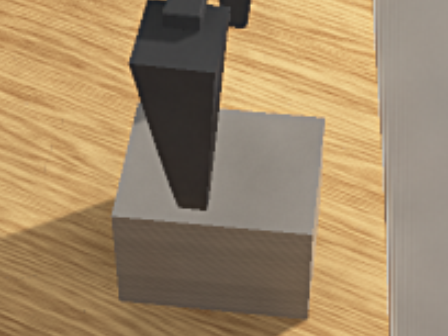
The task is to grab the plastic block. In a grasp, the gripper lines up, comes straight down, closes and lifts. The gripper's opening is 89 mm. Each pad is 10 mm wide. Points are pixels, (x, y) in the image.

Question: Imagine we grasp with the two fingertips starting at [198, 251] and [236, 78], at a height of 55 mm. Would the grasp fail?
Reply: Yes
